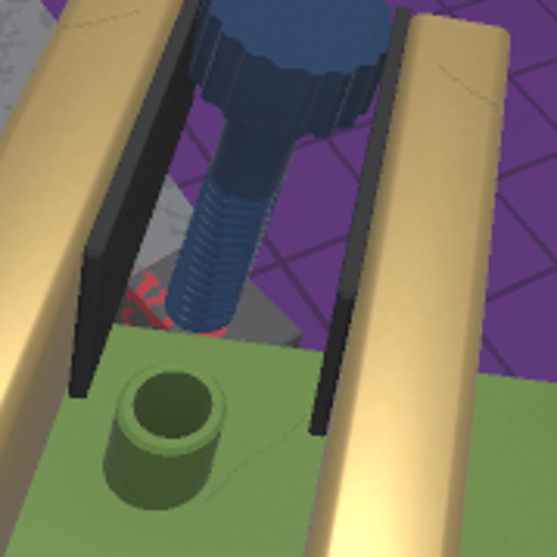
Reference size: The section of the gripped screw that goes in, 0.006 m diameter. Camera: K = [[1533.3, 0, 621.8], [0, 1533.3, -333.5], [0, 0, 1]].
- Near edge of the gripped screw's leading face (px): [192, 334]

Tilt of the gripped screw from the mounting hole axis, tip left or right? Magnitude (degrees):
Left, 4°
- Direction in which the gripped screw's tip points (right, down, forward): [-0.35, 0.87, 0.34]
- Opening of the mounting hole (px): [173, 404]
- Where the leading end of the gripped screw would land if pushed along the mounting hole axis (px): [182, 375]

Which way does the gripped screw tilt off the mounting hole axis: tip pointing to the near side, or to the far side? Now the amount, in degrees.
Near side, 2°

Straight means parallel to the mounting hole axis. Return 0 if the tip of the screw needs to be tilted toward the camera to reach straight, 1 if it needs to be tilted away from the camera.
1
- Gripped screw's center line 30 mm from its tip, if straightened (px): [274, 13]
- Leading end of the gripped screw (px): [199, 305]
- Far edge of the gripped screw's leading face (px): [206, 279]

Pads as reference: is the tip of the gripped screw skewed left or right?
Left
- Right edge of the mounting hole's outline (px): [211, 410]

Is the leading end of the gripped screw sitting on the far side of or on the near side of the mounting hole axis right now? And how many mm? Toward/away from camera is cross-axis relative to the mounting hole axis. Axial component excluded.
Far side, 3 mm

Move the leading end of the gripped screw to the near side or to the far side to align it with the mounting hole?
Near side
